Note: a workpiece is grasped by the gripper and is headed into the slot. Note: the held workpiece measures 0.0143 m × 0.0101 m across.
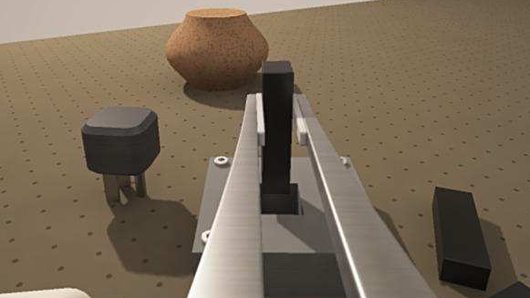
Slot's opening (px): [279, 197]
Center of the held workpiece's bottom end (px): [274, 183]
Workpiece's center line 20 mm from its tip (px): [275, 135]
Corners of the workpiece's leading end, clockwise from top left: [260, 173], [286, 173], [289, 194], [261, 194]
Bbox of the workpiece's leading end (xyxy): [260, 173, 289, 194]
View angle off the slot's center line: 55.3°
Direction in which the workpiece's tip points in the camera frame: [0.01, 0.94, 0.35]
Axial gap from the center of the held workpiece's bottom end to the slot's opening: 6.7 mm
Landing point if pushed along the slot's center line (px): [274, 198]
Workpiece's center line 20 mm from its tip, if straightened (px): [275, 135]
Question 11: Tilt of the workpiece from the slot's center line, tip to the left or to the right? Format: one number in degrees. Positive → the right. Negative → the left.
0.0
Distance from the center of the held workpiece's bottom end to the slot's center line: 1.9 mm
